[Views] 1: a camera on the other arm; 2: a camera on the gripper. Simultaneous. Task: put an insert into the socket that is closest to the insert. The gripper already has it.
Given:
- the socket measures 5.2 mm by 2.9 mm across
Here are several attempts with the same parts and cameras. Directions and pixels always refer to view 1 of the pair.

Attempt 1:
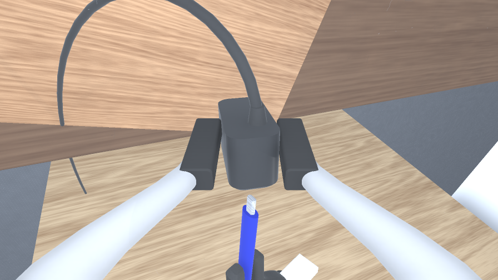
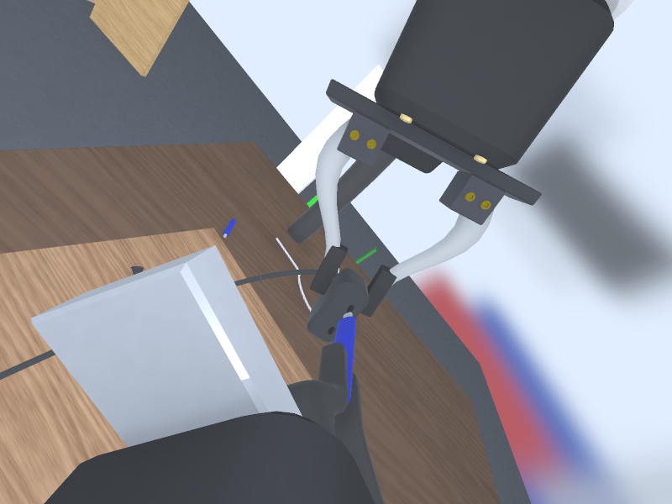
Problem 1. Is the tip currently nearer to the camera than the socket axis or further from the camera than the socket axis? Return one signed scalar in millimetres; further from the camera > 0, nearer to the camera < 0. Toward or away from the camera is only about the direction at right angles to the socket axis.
-2.0
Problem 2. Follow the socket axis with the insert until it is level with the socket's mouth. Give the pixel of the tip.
(251, 176)

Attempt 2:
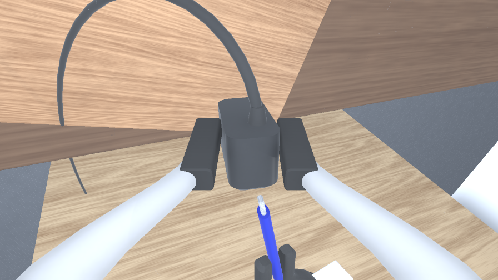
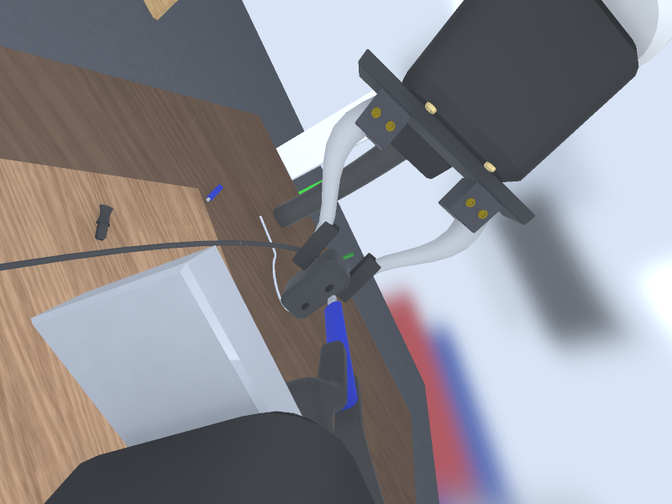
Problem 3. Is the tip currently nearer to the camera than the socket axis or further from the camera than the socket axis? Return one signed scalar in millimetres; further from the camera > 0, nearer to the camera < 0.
-1.3
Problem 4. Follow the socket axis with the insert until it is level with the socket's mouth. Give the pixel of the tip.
(260, 175)

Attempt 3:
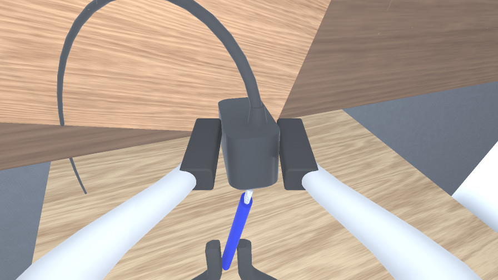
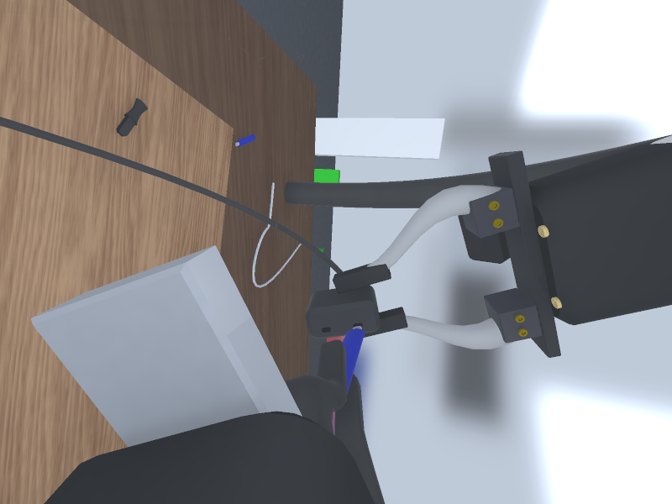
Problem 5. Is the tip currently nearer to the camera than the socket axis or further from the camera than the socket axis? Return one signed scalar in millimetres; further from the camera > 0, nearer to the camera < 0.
-0.5
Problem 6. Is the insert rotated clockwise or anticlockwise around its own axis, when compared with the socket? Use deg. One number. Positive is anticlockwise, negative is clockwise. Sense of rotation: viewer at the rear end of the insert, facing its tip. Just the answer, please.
+9
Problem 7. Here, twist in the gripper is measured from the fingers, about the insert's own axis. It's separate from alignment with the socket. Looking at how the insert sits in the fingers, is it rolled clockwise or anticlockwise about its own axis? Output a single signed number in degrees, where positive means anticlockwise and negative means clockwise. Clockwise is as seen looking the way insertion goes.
+1
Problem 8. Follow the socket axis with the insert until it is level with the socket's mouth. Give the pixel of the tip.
(250, 174)

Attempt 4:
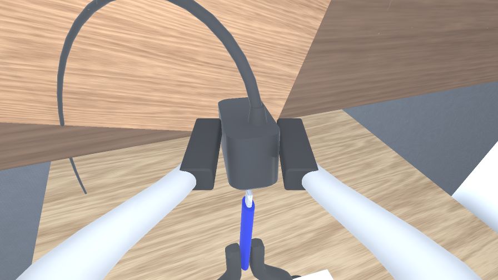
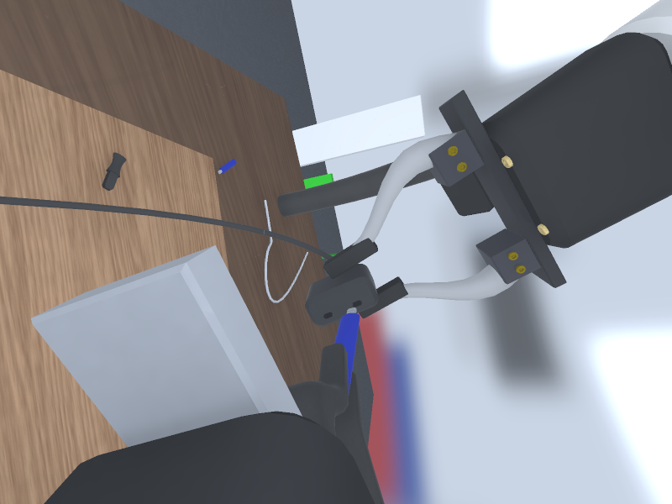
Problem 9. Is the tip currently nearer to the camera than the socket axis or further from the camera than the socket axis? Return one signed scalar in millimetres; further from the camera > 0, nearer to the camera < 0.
+1.1
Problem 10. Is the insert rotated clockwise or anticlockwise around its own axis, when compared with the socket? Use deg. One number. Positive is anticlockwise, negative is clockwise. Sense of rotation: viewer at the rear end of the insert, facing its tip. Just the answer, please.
-5
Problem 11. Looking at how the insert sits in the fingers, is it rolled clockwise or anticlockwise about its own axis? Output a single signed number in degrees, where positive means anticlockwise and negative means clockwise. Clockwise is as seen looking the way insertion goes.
0
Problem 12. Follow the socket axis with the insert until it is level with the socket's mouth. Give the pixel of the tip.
(248, 171)
